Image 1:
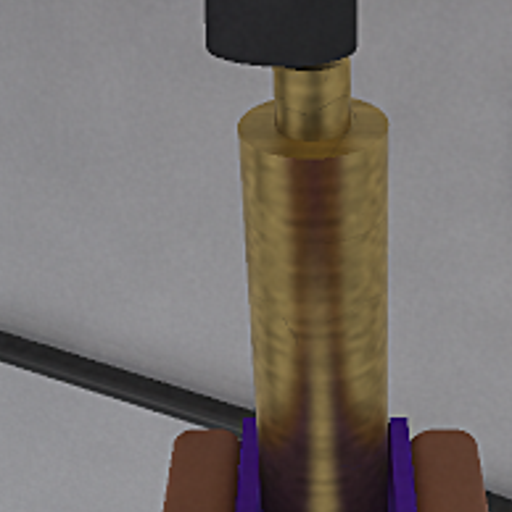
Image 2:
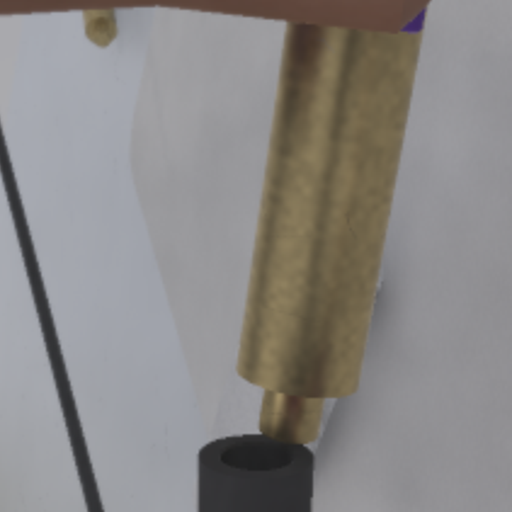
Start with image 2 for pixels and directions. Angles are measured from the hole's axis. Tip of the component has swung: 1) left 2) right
1
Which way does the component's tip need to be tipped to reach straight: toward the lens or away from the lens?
Away from the lens, by 2°.
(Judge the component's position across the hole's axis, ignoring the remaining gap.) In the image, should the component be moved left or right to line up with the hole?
Left
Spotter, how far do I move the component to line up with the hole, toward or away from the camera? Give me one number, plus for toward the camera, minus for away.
+1.8 mm
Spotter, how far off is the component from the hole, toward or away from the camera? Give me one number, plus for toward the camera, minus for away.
-1.8 mm
